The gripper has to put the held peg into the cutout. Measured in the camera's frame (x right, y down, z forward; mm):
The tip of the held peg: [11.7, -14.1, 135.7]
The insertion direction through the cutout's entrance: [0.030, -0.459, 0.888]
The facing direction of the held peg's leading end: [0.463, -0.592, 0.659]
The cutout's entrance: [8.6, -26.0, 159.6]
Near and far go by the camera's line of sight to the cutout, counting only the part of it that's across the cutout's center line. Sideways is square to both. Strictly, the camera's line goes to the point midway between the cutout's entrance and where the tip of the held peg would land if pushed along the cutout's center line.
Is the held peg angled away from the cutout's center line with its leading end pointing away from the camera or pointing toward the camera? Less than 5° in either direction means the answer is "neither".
toward

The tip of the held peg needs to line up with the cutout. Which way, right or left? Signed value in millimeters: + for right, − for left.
-3.9

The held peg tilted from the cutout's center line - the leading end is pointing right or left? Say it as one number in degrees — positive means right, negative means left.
27
